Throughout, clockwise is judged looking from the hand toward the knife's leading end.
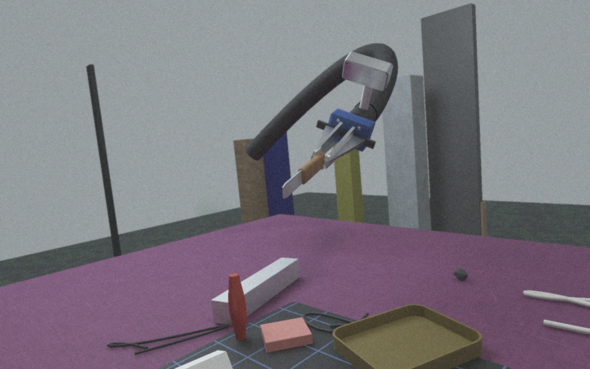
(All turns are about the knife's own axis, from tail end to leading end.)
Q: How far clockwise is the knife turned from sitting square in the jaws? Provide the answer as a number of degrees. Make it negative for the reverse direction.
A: 16
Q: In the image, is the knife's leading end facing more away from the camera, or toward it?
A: toward
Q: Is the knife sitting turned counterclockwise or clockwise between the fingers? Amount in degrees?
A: clockwise, 16°
